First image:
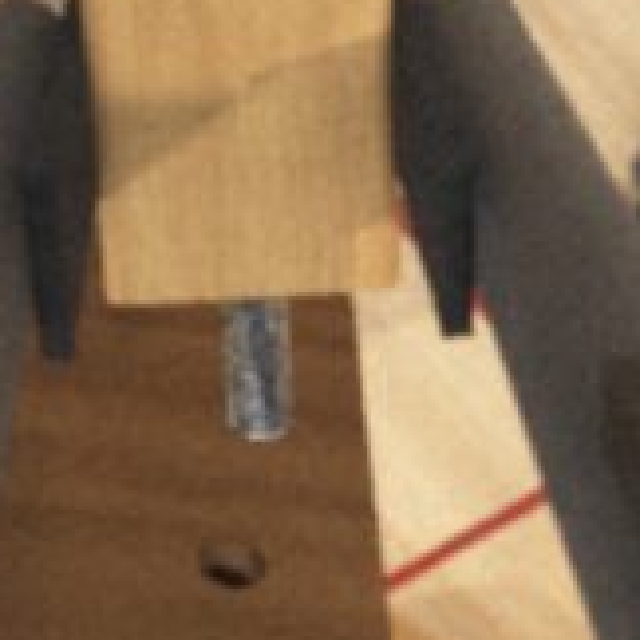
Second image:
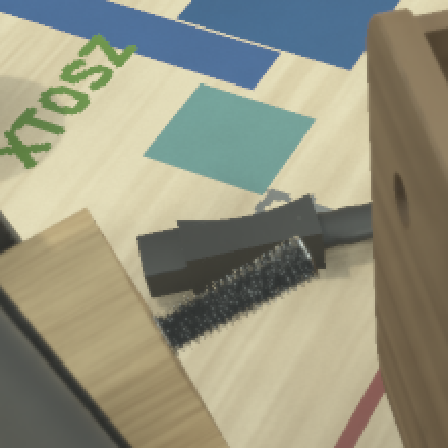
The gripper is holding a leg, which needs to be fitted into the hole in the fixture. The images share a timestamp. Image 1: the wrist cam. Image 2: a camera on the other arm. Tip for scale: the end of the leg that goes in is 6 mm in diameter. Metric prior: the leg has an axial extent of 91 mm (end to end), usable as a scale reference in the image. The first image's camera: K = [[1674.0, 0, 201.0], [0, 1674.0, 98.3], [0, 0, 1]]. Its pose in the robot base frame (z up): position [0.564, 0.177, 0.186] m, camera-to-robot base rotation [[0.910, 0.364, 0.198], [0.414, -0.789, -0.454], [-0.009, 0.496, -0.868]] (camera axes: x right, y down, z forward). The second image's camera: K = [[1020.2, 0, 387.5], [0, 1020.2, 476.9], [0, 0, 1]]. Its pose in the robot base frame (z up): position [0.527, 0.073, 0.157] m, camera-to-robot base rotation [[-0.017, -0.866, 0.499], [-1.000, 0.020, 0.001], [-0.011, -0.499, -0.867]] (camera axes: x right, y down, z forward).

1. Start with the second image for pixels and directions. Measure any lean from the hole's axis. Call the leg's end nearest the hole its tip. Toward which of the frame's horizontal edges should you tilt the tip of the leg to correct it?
Toward the bottom edge

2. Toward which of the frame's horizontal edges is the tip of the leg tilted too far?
Toward the top edge

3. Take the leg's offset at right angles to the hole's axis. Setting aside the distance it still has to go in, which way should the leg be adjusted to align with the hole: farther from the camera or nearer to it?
Nearer

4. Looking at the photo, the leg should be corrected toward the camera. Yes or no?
Yes

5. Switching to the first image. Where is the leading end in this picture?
(261, 423)

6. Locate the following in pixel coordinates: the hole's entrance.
(231, 561)

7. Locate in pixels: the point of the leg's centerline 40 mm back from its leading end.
(237, 24)

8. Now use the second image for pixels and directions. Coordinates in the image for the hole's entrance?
(401, 201)

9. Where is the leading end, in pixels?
(307, 256)

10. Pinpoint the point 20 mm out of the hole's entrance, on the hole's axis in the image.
(233, 238)

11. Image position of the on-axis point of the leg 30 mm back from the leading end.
(88, 378)

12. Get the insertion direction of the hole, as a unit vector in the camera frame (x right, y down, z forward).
[0.96, -0.24, 0.13]

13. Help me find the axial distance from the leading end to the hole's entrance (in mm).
12 mm

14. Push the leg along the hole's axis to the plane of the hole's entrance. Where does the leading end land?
(399, 236)

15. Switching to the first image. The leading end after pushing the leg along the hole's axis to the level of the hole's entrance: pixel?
(240, 513)

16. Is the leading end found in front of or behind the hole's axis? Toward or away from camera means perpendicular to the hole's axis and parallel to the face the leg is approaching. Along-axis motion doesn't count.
behind

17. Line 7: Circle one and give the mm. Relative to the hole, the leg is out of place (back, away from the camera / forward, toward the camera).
Back, away from the camera, 7 mm

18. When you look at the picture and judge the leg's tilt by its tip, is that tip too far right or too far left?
The tip is too far right.

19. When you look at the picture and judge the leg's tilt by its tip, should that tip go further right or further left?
The tip should go further left.
